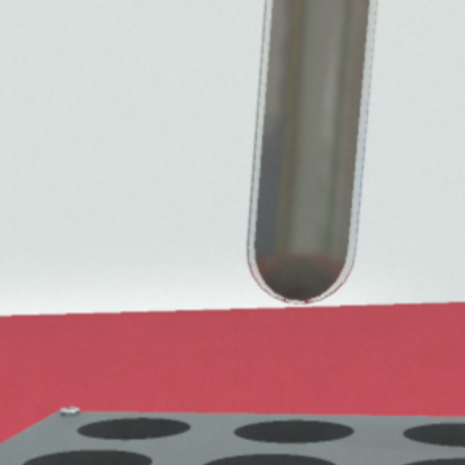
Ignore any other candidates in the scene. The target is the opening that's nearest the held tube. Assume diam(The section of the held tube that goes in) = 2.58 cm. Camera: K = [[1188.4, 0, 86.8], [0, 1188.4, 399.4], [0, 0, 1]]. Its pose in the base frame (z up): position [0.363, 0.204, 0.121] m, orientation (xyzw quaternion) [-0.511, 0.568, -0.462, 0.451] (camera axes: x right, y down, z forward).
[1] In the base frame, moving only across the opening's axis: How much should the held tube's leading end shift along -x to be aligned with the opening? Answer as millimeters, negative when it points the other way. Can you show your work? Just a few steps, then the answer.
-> Move right ≈ -1.1 mm, along [-0.24, -0.97, 0.00]
Move farther from the camera ≈ -4.2 mm, along [0.97, -0.24, 0.00]
x: -1.1 × -0.24 + -4.2 × 0.97 = -3.8 mm
Answer: 3.8
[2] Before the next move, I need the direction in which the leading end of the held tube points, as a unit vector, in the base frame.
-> [-0.01, 0.10, -1.00]
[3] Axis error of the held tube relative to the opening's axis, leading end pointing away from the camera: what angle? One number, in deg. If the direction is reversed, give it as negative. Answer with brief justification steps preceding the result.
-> If it were straight, the held tube would be seen about 85° from end-on
It's seen about 87° from end-on
Its rear end leans 87 - 85 = 2° farther from the camera, so its leading end points closer to the camera
Answer: -2
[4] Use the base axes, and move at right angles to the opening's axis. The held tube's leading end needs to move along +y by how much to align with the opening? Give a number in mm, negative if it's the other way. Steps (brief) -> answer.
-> Move right ≈ -1.1 mm, along [-0.24, -0.97, 0.00]
Move farther from the camera ≈ -4.2 mm, along [0.97, -0.24, 0.00]
y: -1.1 × -0.97 + -4.2 × -0.24 = 2.1 mm
Answer: 2.1
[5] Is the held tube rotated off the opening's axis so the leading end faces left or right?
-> Left
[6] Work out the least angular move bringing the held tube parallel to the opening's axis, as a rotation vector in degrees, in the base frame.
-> [-6, -1, 0]
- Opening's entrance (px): (293,431)
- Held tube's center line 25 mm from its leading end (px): (305,197)
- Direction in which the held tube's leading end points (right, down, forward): [-0.05, 0.99, 0.15]
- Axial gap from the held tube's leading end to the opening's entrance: 29.9 mm
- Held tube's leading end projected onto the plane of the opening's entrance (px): (297,427)
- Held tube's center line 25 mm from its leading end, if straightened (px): (295,197)
